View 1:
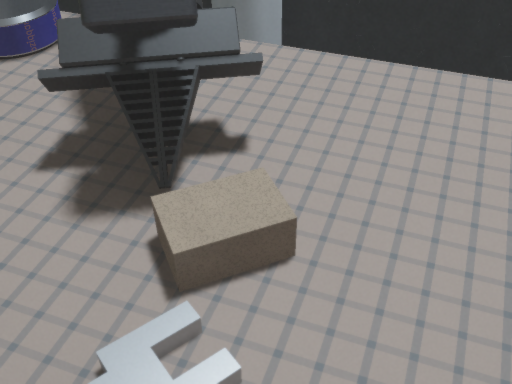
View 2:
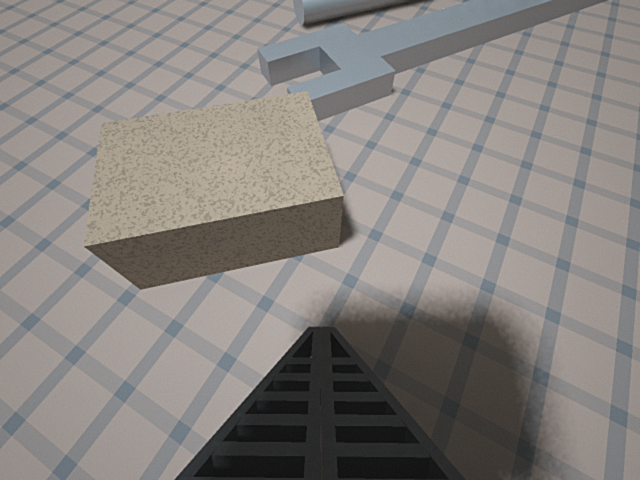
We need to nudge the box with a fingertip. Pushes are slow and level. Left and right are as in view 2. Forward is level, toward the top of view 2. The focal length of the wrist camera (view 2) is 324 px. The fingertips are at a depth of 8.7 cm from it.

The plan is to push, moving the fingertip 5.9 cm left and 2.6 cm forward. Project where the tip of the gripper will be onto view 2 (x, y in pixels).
(131, 250)

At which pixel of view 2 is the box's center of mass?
(225, 188)

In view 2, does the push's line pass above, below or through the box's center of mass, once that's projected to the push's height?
Below it

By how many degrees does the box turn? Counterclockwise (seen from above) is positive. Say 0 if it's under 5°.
-16

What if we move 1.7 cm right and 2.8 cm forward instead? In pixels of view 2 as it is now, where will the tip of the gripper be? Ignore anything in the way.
(374, 246)
